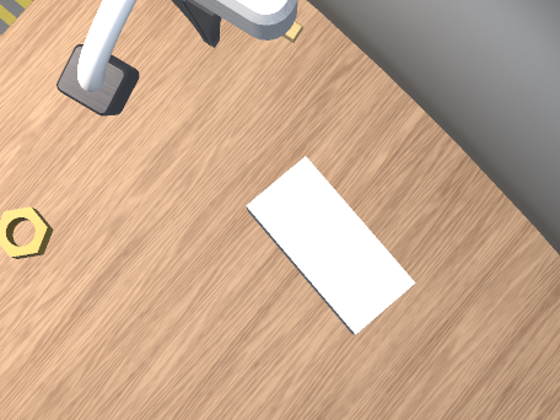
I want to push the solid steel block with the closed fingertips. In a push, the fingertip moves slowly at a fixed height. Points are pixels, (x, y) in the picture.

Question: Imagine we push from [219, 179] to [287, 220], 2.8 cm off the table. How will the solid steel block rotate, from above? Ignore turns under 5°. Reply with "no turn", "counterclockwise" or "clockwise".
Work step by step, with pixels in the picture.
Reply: In the picture, it goes mostly right.
The center of mass is at [329, 246].
The push's line passes through the center of mass.
Pushing right, through the center of mass, slides it with almost no turn.
Answer: no turn
